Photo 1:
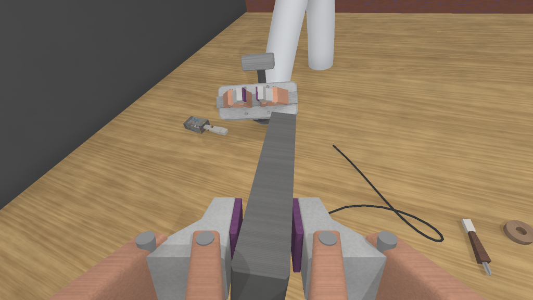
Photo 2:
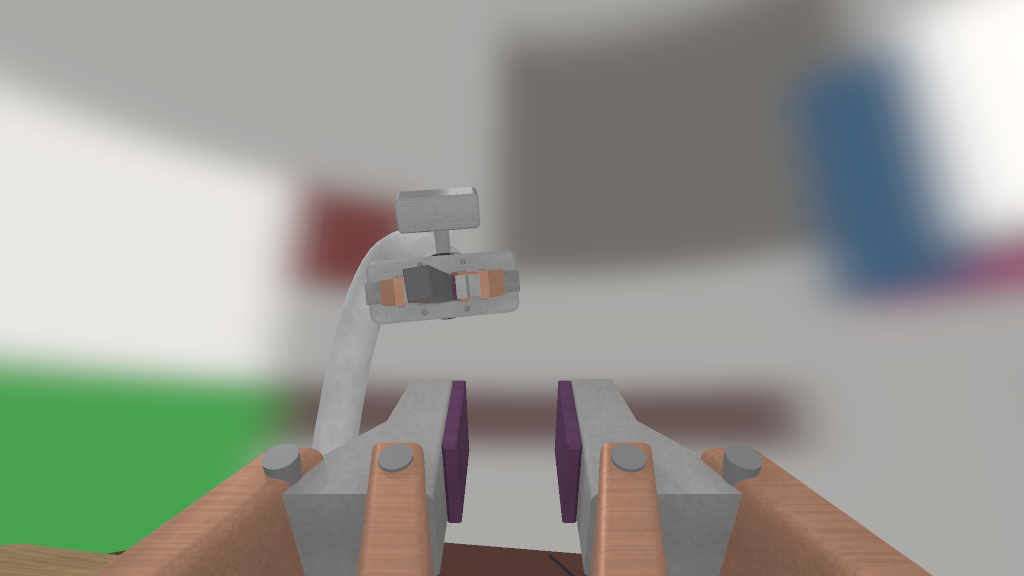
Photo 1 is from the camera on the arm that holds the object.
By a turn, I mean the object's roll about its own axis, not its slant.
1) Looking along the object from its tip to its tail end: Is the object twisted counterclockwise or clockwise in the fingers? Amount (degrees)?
5 degrees counterclockwise
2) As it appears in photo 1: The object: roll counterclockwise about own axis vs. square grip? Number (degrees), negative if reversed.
-5
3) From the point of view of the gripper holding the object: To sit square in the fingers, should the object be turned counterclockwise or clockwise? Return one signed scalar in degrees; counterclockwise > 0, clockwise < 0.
5
